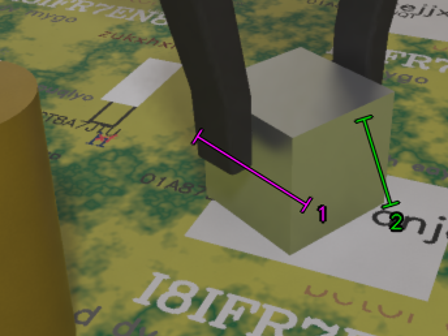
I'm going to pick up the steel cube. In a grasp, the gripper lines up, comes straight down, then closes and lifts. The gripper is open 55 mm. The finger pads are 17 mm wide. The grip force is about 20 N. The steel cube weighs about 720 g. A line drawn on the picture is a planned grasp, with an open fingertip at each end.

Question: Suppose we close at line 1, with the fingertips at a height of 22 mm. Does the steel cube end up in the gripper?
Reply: Yes.
